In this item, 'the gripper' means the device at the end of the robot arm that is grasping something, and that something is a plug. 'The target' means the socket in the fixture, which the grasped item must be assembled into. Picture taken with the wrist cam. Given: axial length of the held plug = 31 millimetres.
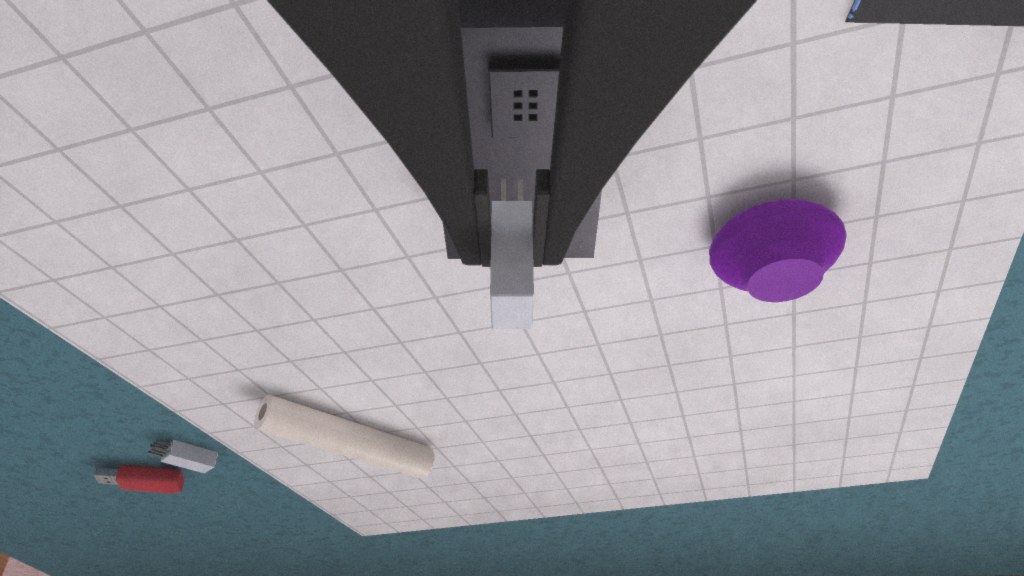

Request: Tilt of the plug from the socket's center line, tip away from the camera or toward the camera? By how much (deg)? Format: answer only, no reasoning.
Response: 0°

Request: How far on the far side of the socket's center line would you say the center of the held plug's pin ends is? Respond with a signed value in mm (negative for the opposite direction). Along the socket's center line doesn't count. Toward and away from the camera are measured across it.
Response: 2

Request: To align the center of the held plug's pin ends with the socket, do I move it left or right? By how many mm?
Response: right, 3 mm

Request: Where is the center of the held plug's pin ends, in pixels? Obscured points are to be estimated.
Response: (511, 192)

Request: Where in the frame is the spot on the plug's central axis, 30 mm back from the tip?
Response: (511, 309)

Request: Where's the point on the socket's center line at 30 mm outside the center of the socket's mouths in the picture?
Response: (527, 202)

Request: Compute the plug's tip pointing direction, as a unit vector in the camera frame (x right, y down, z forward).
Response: [0.00, -0.81, 0.59]

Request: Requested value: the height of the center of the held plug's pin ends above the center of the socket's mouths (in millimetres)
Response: 26 mm

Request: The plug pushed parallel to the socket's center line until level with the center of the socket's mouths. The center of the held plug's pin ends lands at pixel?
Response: (511, 111)

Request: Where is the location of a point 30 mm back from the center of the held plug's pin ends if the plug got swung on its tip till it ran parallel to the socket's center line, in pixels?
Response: (511, 309)
